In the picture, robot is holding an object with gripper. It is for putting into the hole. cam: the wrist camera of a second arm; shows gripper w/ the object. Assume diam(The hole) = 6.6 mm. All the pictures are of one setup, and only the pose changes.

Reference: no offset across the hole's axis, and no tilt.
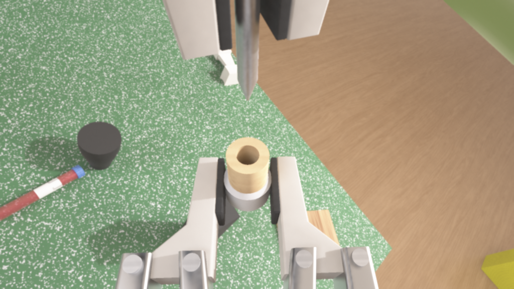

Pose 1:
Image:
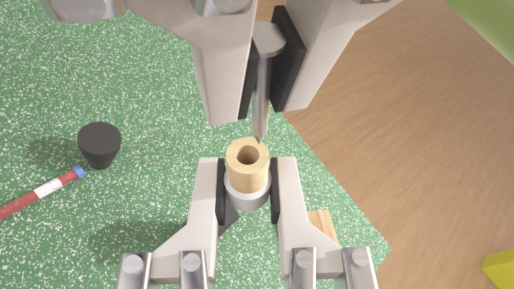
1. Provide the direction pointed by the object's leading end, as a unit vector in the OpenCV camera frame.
[-0.03, 0.56, 0.83]
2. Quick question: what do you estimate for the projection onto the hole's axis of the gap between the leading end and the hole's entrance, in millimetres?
4.6

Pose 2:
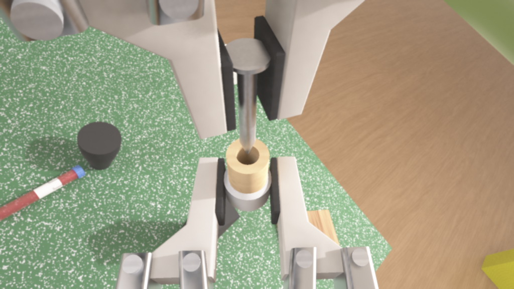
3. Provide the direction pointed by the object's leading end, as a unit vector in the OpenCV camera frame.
[-0.04, 0.57, 0.82]
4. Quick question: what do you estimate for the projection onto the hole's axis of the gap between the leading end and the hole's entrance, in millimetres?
1.9

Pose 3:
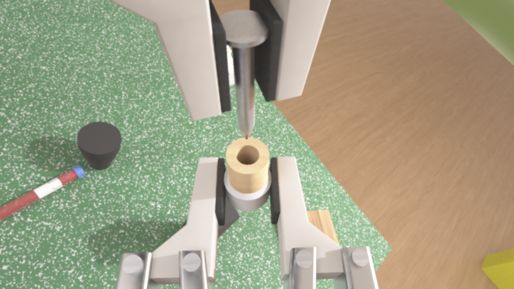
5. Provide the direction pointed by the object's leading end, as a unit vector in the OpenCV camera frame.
[-0.02, 0.55, 0.83]
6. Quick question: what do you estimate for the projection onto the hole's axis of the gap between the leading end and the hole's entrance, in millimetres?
7.6

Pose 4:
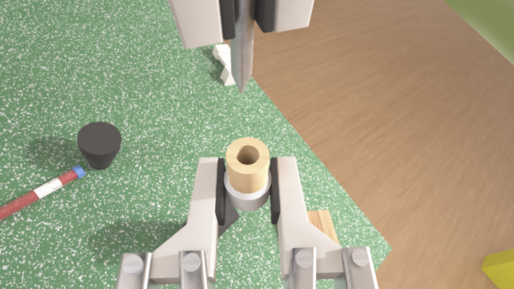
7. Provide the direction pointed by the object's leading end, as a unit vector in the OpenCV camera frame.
[-0.07, 0.51, 0.86]
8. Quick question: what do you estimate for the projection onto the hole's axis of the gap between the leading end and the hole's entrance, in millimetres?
24.6
